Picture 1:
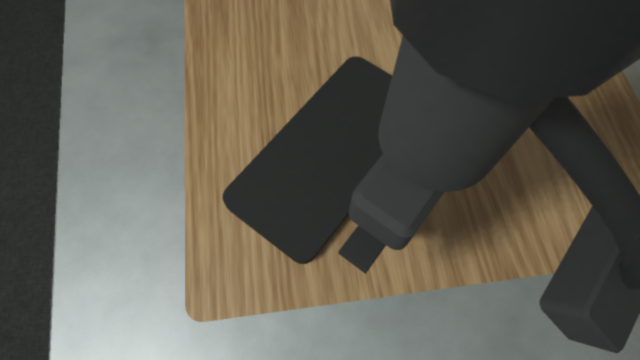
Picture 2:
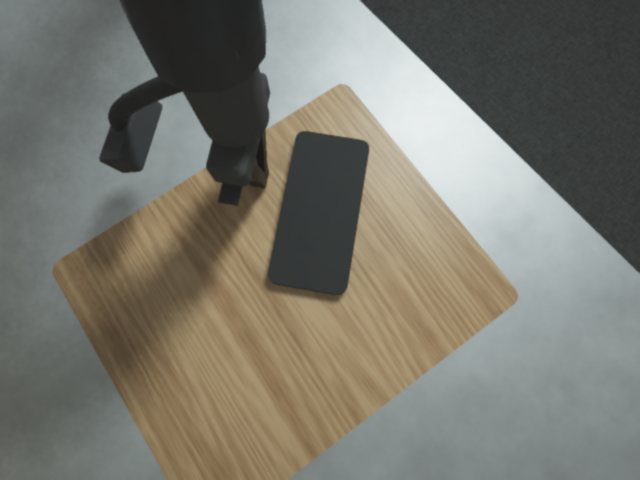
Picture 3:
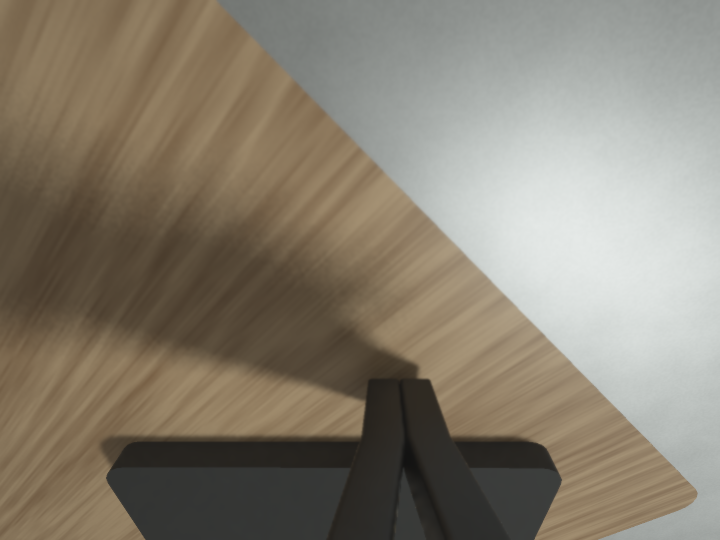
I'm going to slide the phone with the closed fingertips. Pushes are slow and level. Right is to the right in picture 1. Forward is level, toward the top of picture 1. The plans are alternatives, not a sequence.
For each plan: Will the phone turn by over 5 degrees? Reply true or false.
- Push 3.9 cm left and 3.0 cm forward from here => true
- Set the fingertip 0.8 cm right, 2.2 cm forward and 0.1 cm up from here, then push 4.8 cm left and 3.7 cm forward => false
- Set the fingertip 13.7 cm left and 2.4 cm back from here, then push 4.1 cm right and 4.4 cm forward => false
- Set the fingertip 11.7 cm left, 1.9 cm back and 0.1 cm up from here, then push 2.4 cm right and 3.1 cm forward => false
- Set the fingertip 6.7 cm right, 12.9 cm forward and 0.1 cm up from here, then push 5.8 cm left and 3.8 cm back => false
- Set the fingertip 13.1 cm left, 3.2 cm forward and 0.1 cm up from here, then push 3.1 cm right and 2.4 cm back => true
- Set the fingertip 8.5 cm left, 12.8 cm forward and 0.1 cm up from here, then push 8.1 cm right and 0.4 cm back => true
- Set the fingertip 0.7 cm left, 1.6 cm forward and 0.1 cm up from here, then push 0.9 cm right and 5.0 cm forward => true
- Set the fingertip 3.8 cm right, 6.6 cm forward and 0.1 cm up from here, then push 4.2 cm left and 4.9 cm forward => true
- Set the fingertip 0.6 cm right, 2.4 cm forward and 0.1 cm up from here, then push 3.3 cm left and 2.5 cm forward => false
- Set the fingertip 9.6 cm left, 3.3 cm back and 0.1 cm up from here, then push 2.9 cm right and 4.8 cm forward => false
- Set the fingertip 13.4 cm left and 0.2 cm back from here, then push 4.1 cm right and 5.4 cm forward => true
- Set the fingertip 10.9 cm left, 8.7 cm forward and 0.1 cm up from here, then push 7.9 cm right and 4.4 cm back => true
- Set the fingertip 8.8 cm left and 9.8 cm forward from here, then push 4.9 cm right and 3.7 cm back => false
